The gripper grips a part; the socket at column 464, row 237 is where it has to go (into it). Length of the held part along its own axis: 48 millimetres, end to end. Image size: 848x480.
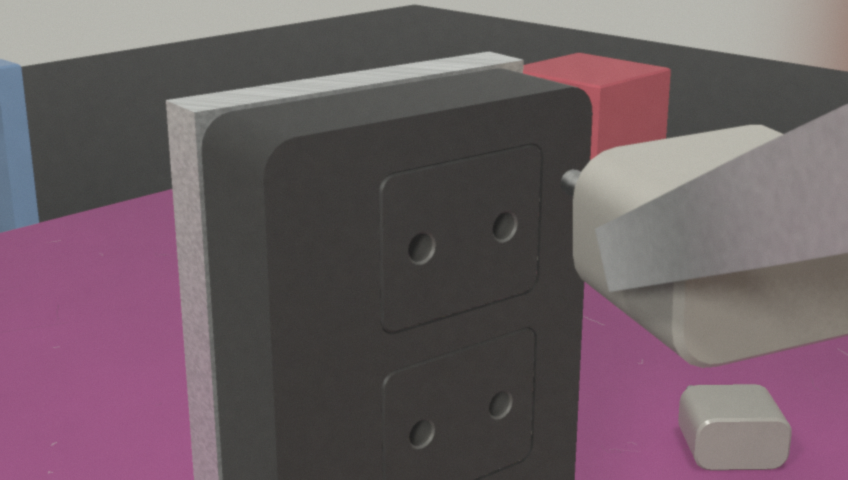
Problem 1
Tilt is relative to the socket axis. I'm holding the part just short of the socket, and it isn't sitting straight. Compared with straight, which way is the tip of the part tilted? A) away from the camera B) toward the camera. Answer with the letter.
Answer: A
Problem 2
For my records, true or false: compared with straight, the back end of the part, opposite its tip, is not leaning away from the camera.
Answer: True
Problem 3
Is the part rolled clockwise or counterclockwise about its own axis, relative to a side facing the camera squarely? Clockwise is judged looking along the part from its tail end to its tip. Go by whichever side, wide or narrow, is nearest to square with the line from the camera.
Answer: counterclockwise
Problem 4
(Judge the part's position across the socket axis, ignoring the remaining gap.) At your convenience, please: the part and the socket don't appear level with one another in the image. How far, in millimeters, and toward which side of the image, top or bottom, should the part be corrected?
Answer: Toward the bottom, 20.0 mm
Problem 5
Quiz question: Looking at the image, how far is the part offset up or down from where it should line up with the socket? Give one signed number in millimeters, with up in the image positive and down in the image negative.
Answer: +20.0 mm
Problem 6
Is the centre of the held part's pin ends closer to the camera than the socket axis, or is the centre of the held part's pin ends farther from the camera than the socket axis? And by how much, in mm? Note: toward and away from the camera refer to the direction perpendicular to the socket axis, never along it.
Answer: farther, 8.3 mm
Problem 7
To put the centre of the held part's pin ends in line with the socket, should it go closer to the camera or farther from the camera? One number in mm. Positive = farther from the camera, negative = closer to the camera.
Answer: -8.3
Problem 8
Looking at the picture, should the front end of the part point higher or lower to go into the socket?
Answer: lower
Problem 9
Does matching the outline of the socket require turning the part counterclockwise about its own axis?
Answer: no
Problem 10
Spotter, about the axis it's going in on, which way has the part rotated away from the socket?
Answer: Counterclockwise
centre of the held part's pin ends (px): (621, 172)
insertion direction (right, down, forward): [-0.60, -0.27, 0.75]
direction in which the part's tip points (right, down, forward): [-0.35, -0.33, 0.88]
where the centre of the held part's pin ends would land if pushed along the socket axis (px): (534, 145)
